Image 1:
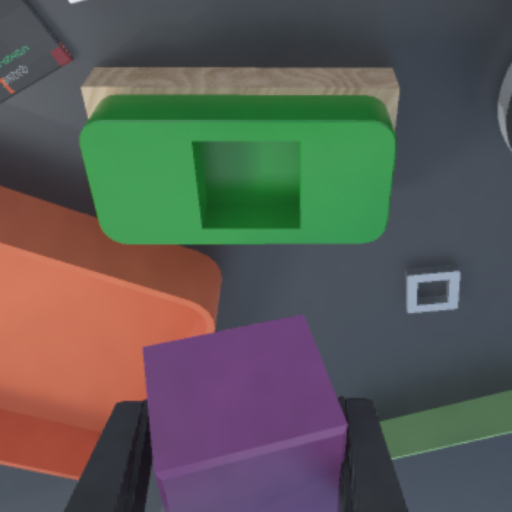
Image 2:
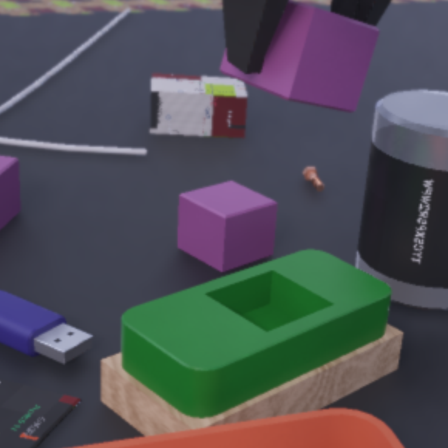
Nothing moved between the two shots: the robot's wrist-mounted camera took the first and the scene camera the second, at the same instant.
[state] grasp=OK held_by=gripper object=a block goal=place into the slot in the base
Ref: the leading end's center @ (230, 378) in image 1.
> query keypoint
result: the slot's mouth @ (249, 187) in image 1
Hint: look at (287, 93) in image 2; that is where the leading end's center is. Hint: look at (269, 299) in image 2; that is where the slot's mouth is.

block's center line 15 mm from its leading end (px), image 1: (247, 452)

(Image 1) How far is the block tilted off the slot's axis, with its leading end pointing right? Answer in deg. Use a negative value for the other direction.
-15

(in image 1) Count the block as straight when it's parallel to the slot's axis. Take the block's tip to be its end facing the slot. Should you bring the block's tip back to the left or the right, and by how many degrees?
The right, 15°
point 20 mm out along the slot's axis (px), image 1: (244, 234)
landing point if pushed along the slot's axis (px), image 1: (249, 186)

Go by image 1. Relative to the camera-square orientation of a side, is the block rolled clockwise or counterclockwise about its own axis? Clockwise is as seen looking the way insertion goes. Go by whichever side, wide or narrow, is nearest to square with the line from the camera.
clockwise
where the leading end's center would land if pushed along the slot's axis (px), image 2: (269, 298)
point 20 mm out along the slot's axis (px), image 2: (275, 237)
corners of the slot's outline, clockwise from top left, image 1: (191, 141), (301, 141), (300, 228), (202, 229)

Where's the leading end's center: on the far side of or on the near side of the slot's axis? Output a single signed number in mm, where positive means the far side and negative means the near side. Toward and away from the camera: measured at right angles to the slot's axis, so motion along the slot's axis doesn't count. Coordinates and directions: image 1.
-0.2
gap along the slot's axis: 62.1 mm
